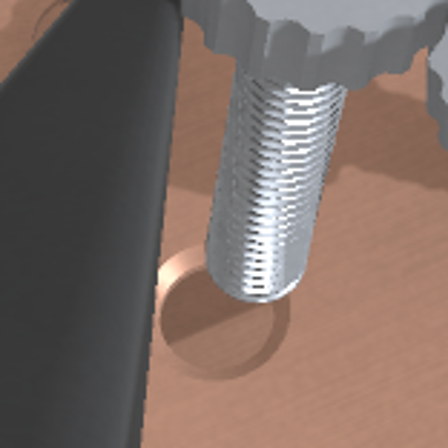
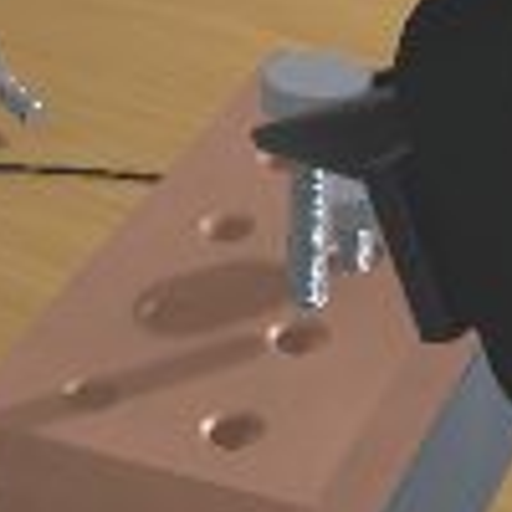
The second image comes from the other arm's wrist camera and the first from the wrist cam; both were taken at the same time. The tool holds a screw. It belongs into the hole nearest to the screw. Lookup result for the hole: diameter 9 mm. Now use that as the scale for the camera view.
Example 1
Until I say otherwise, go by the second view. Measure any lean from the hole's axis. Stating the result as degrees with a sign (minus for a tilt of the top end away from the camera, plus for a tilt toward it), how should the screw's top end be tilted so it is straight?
+4°

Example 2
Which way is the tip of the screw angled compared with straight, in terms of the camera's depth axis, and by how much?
Toward the camera, 4°

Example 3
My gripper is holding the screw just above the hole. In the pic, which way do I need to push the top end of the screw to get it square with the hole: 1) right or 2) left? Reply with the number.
2

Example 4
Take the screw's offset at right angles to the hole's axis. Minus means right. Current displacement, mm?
-1.8 mm

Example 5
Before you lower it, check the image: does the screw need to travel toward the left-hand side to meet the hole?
Yes

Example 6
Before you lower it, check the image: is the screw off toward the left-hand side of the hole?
No

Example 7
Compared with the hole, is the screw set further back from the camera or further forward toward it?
Further back

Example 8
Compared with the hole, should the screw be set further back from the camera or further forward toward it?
Further forward
